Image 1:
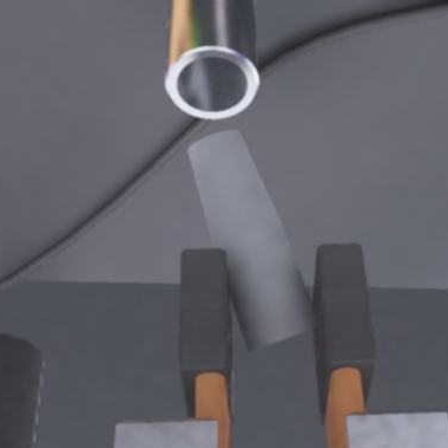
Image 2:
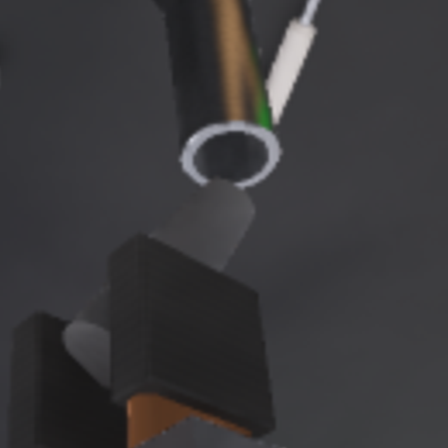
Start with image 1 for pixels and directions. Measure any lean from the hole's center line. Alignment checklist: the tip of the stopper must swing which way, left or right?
right

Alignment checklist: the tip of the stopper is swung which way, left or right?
left

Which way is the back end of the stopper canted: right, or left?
It's canted right.

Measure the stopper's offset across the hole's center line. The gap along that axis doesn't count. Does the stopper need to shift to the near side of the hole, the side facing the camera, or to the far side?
near

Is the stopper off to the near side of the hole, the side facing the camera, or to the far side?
far

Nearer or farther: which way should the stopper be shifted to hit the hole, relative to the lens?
Nearer

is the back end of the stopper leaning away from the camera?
yes

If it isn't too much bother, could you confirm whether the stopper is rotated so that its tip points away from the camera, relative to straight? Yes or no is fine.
No
